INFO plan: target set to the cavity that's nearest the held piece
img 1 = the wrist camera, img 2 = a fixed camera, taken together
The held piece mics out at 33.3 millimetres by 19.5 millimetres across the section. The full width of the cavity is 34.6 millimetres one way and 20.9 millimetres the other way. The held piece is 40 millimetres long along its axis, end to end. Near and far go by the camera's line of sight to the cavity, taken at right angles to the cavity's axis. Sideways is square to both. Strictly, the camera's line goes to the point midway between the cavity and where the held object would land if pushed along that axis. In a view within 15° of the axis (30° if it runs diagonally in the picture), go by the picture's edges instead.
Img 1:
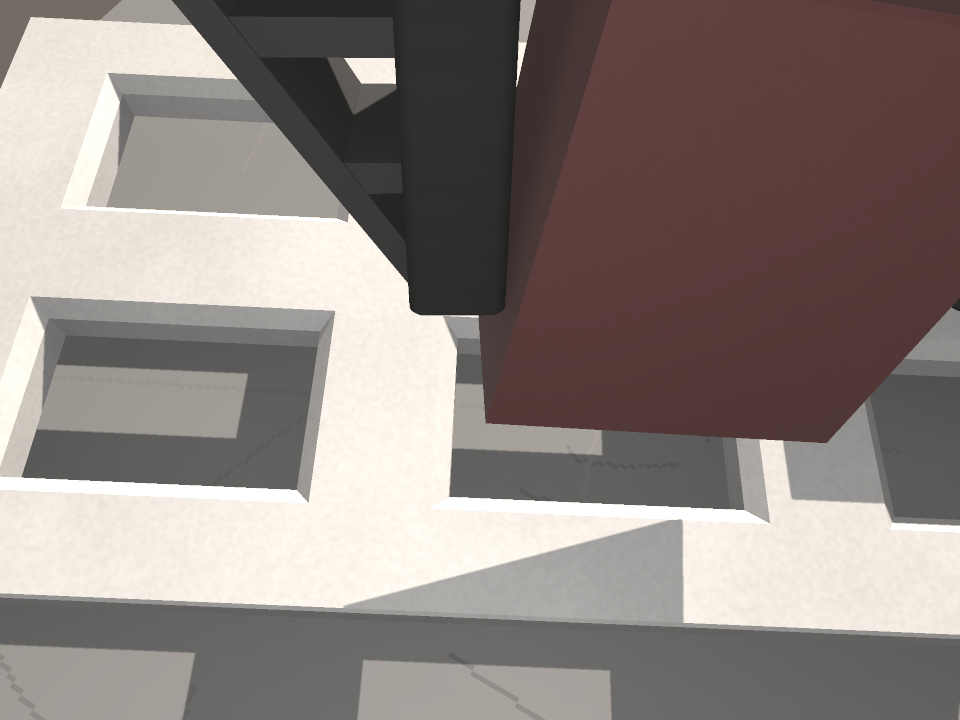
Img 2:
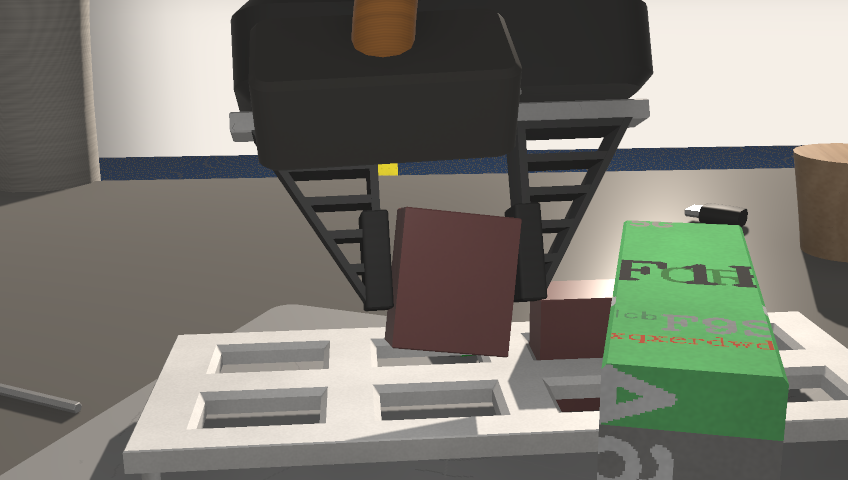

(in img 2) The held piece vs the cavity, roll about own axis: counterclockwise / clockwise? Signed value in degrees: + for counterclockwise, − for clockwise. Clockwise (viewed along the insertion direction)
4

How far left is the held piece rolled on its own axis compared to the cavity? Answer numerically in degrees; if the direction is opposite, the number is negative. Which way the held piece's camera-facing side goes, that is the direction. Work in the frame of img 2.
-4
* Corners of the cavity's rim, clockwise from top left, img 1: (457, 330), (730, 343), (750, 505), (448, 492)
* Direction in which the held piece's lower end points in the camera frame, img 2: [-0.10, 1.00, 0.00]
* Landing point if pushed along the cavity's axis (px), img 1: (611, 413)
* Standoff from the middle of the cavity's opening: 16 mm
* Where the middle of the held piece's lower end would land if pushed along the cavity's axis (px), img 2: (445, 398)

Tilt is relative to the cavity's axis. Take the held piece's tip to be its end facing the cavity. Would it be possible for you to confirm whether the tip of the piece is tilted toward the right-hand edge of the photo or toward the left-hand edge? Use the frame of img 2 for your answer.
It is tilted toward the left-hand edge.

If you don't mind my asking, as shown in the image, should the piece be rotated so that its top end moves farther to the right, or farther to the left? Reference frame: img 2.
Its top end should move 6° farther to the left.
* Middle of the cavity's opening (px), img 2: (439, 399)

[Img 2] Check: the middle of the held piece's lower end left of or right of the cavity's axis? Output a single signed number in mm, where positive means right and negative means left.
2
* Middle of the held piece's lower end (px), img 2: (444, 348)
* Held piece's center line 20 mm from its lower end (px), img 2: (451, 280)
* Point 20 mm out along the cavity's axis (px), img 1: (632, 337)

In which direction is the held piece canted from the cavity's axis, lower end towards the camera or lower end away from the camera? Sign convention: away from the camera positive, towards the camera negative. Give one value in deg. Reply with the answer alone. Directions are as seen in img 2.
-16

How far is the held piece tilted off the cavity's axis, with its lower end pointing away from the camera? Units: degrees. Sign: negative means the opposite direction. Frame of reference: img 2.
-16
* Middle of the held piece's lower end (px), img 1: (641, 356)
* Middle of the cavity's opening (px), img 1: (597, 413)
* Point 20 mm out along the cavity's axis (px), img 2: (438, 335)
